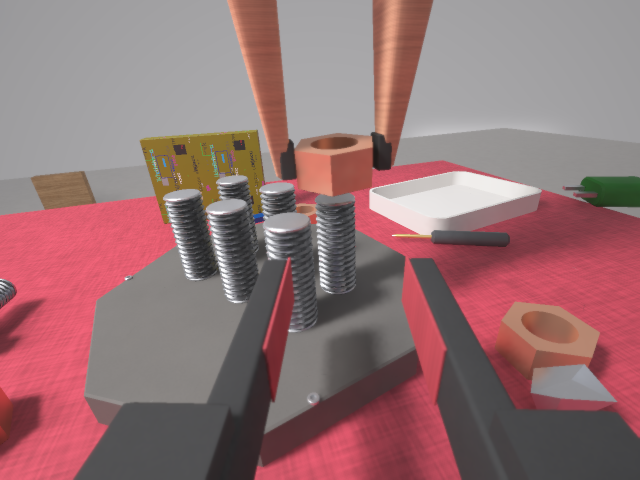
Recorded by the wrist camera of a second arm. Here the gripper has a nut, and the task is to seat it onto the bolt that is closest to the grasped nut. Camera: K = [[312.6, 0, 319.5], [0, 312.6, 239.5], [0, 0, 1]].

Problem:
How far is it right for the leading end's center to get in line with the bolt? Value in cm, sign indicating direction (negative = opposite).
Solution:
-0.08

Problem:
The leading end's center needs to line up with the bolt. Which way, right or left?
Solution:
left

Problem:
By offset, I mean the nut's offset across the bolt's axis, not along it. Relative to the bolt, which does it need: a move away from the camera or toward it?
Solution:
away

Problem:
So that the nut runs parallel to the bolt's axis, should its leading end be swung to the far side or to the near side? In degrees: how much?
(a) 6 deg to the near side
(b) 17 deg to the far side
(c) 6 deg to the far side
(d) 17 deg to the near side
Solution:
a
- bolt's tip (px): (334, 197)
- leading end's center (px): (336, 180)
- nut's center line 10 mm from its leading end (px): (335, 159)
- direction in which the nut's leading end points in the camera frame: [0.07, 0.85, 0.52]
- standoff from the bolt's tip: 0.92 cm
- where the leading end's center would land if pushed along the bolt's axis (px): (336, 200)
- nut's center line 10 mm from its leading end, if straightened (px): (335, 158)
